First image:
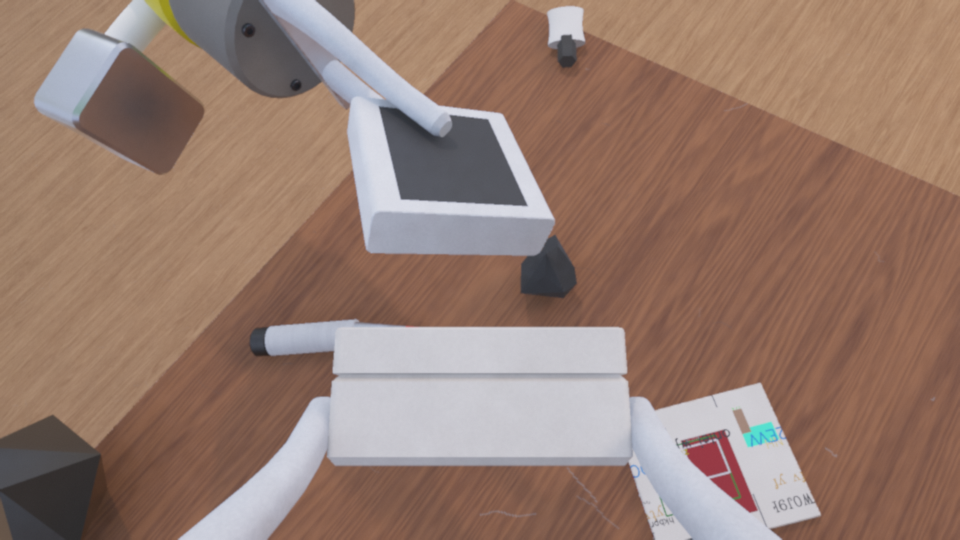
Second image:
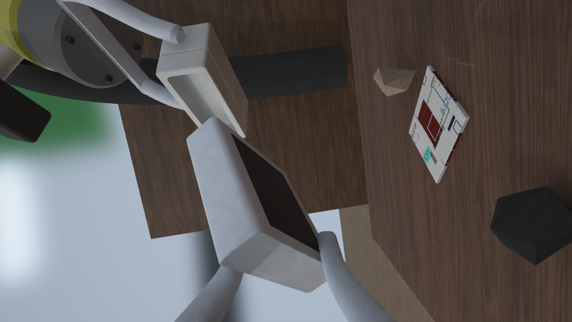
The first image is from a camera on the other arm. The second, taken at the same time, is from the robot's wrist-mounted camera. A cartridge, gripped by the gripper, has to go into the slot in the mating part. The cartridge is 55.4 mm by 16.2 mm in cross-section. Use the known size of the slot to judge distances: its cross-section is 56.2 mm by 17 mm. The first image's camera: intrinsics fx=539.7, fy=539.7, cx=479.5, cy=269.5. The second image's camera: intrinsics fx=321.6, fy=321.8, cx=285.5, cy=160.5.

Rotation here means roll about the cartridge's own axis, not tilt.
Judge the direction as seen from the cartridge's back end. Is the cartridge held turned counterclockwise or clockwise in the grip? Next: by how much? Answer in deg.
Counterclockwise, 34°

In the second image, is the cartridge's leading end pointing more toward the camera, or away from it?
Away

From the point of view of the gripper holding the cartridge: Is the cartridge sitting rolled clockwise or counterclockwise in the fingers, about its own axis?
Counterclockwise

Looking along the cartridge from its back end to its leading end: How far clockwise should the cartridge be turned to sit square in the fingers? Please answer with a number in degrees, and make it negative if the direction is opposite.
34
